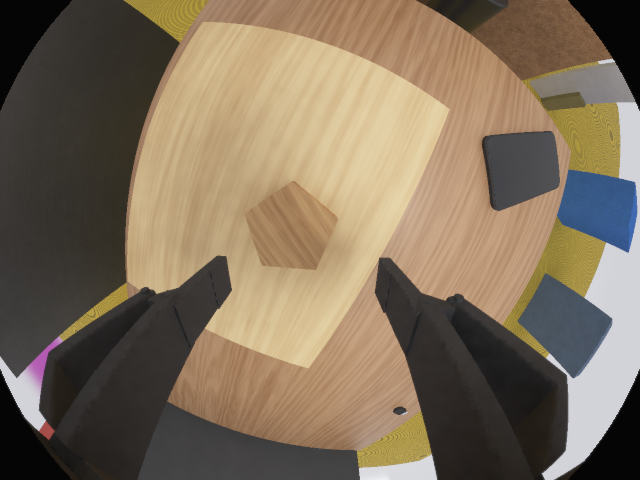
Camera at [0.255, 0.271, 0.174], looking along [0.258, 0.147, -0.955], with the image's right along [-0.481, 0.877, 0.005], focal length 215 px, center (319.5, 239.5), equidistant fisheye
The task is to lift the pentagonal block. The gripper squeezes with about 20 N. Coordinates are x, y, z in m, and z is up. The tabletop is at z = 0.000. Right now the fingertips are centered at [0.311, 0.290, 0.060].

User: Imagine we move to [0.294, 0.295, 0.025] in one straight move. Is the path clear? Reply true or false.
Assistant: true

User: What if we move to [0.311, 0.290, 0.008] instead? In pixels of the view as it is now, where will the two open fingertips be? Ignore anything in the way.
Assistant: [252, 246] and [361, 247]

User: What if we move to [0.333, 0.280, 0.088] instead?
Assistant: [188, 315] and [349, 326]

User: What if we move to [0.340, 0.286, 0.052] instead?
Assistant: [218, 296] and [345, 301]

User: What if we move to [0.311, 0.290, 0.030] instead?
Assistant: [244, 256] and [366, 257]

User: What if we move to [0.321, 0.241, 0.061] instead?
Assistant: [166, 250] and [296, 253]

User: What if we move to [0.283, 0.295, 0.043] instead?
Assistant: [259, 231] and [398, 232]
